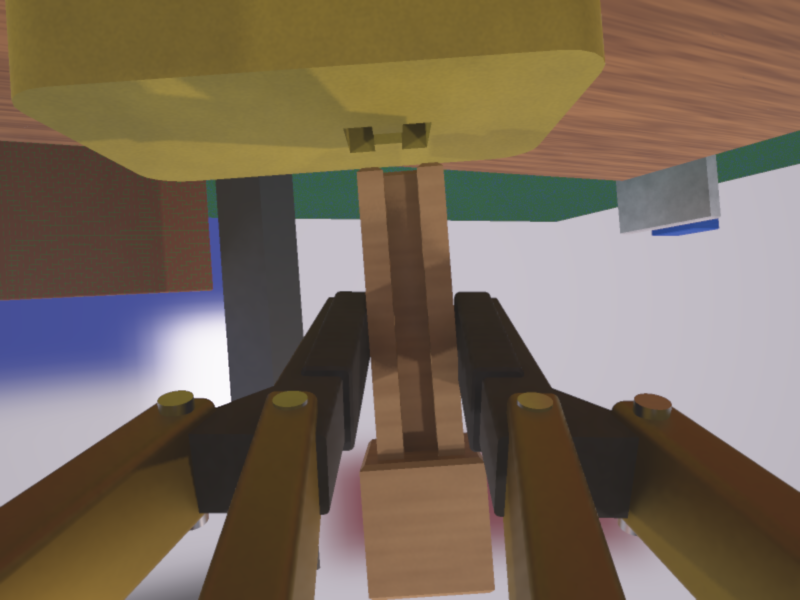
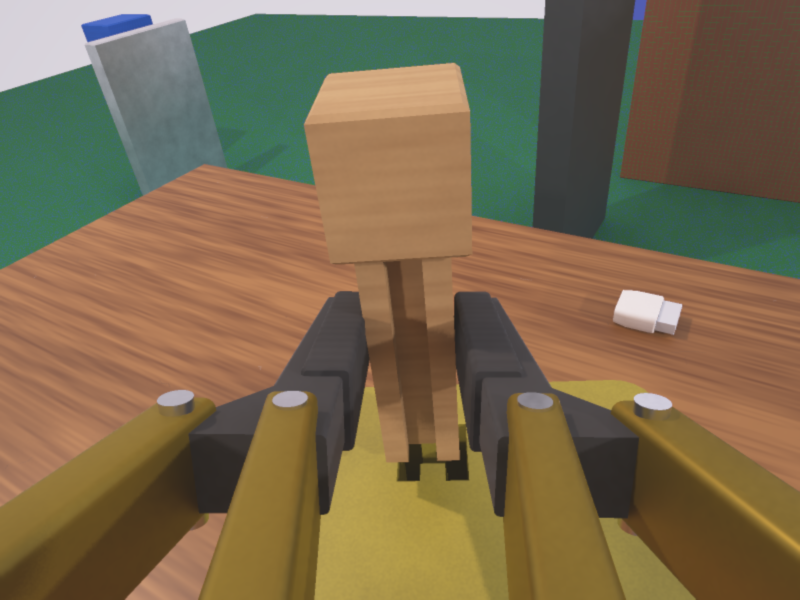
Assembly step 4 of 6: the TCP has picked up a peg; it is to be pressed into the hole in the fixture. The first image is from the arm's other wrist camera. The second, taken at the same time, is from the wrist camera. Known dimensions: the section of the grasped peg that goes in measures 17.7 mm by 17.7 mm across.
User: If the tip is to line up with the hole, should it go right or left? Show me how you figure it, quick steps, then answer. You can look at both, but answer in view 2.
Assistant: Tip at (422, 435), hole at (432, 451)
Gap along the axis ≈ 8.4 mm
Pushed straight in, it lands at (424, 456)
Its miss has a component of 8.3 px left
Scale that way ≈ 3.79 px/mm
Offset = 8.3 / 3.79 = 2.2 mm
Answer: right
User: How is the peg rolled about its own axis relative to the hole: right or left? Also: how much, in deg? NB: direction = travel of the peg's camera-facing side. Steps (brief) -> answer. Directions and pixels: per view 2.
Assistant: Across its tip, its midline runs from (392, 436) to (453, 434)
Matched to the hole, that would run from (392, 435) to (453, 434)
So it's rolled about 1° right
Answer: right, 1°
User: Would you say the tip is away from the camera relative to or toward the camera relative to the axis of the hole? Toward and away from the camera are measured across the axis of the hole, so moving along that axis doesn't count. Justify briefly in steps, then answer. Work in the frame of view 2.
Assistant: View 2: tip at (422, 435), hole at (432, 451)
View 1: tip at (400, 174), hole at (388, 138)
Let g be the gap along the axis, d the offset away from view 2's camera, and s the offset to the right in view 2
s ≈ -2.2 mm
In view 2 it looks 4.2 mm out along the axis: 0.63 g + 0.78 d + 0.01 s = 4.2
In view 1 it looks 7.6 mm out along the axis: 0.96 g + 0.29 d + 0.02 s = 7.6
Solving: g = 8.4 mm, d = -1.3 mm
Answer: toward
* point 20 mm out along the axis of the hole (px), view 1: (394, 228)
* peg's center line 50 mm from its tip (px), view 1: (417, 401)
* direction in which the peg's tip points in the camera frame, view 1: [-0.07, -1.00, 0.02]
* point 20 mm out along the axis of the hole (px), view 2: (428, 398)
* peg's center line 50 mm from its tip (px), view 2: (406, 271)
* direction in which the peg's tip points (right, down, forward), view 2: [0.09, 0.80, 0.59]
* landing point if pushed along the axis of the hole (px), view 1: (397, 135)
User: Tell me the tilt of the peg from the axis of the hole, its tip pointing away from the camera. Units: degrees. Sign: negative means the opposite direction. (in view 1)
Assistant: 0
